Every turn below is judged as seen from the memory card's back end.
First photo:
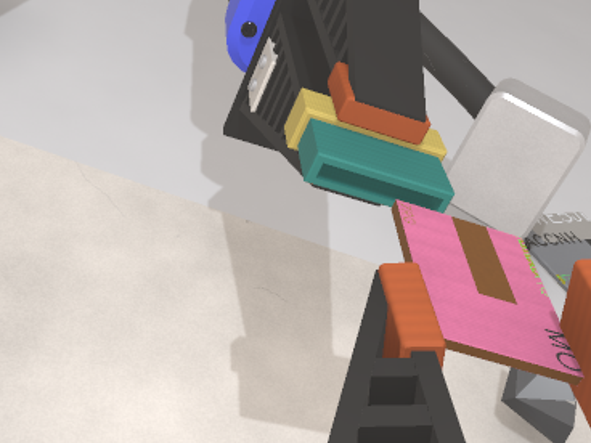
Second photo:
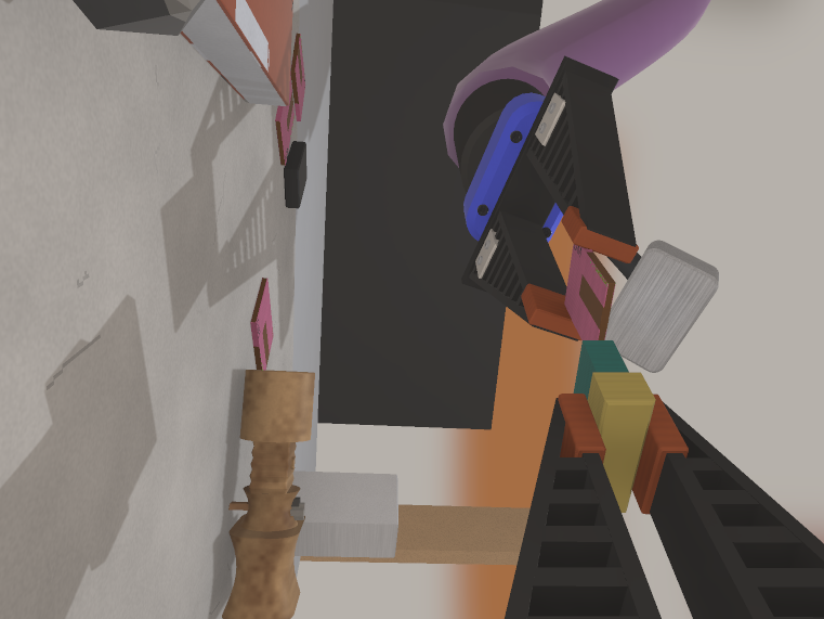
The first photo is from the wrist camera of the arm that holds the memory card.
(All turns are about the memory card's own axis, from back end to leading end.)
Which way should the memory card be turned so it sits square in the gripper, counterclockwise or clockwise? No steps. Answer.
Counterclockwise

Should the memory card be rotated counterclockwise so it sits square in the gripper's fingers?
Yes
